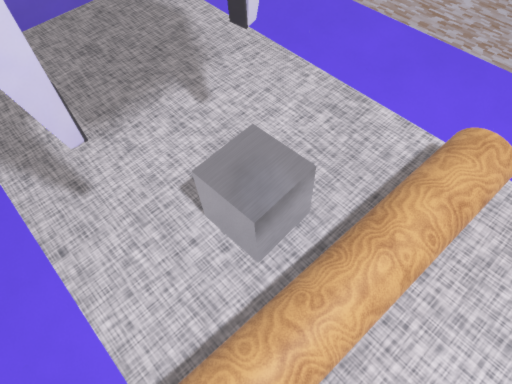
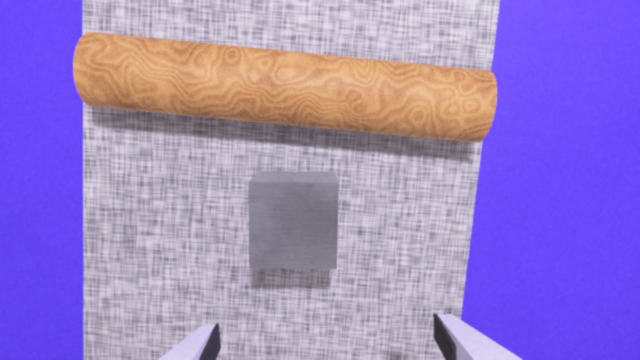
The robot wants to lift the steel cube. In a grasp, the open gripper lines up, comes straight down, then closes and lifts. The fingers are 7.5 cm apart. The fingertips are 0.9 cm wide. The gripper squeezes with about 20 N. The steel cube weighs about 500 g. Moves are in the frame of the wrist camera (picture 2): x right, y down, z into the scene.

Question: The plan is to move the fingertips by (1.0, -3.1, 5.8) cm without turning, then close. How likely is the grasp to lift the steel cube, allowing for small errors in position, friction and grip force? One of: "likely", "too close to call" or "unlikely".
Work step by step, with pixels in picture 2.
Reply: Open fingertips: (268, 229) and (423, 221)
Their height above the table: 2.5 cm
Way in: a finger hits the steel cube at (265, 246).
Answer: unlikely

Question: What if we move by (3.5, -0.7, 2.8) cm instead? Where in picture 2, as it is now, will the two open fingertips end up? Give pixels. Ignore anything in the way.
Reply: (319, 293) and (499, 285)

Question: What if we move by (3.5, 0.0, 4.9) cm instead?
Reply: (319, 298) and (481, 290)
